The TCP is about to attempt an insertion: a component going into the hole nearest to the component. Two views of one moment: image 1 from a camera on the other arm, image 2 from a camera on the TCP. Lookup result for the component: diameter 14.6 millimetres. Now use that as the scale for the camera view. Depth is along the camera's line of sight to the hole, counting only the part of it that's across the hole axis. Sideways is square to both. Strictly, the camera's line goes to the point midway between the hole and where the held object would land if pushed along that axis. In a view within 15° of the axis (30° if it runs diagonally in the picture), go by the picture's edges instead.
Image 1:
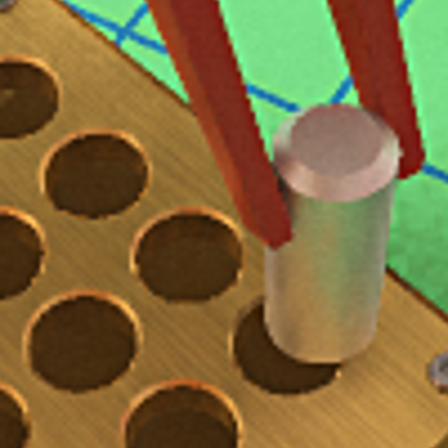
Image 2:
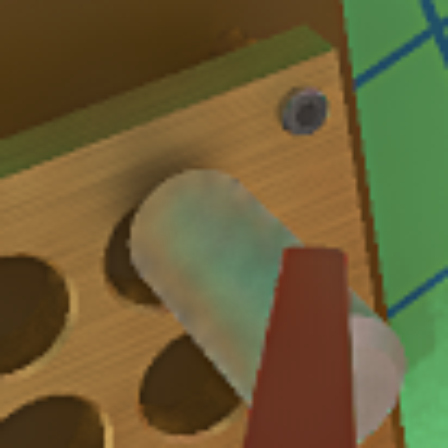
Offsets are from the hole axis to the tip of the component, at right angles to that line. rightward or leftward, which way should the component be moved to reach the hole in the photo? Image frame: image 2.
leftward

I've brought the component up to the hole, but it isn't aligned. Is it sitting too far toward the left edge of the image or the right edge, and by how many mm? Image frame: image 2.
The right edge, 3 mm

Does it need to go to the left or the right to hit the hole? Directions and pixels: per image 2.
left

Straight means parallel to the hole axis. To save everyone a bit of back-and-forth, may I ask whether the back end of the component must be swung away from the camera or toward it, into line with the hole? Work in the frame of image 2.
Away

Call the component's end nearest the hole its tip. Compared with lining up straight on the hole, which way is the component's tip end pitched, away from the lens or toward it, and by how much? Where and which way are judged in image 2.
Away from the lens, 3°

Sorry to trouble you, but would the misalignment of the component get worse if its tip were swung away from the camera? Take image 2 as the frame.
Yes

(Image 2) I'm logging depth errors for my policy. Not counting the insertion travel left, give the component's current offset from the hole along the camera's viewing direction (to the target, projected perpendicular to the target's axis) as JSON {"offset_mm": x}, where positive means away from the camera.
{"offset_mm": -3}

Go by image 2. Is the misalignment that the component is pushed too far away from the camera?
No

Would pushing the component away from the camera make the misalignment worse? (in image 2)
No
